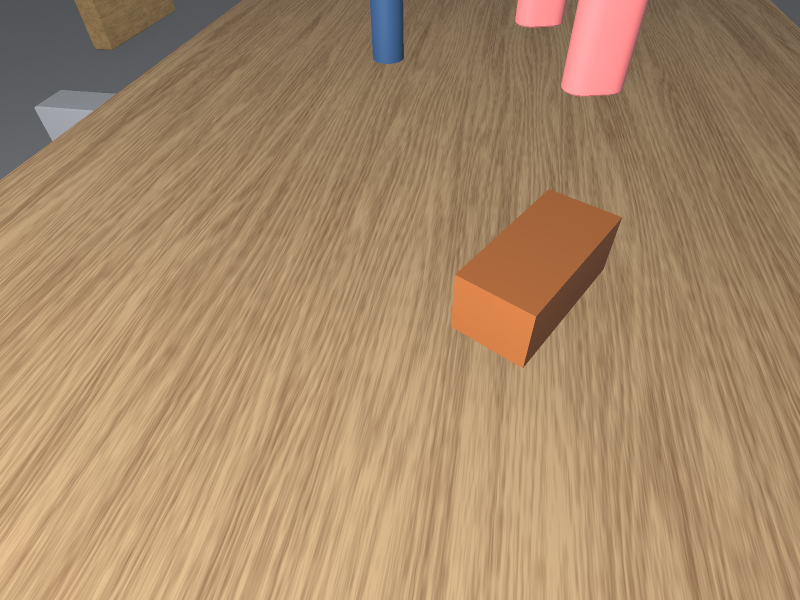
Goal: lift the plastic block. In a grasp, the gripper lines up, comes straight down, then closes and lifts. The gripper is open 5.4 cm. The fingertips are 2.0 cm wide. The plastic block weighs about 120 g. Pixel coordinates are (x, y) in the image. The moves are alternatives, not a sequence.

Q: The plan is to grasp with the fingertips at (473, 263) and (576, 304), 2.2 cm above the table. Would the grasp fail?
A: No

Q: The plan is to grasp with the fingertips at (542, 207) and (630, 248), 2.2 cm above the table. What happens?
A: It's held firmly, and lifts cleanly.

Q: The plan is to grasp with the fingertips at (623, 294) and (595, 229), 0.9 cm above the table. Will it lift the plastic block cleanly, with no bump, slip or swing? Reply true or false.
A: false

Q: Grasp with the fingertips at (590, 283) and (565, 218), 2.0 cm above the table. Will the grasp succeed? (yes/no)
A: no

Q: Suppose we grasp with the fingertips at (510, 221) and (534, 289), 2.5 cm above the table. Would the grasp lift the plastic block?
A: No.

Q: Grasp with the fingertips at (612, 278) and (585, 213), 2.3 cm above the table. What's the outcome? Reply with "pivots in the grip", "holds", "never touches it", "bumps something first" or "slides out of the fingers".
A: slides out of the fingers

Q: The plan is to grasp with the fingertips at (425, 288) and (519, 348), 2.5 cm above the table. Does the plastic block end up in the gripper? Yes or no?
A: No

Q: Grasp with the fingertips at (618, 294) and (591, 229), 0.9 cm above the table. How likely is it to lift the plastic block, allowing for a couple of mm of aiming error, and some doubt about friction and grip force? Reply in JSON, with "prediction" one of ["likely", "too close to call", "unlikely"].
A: {"prediction": "unlikely"}

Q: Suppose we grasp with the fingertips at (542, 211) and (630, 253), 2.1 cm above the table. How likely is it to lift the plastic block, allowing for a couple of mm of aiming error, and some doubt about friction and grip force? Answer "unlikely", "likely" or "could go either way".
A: could go either way
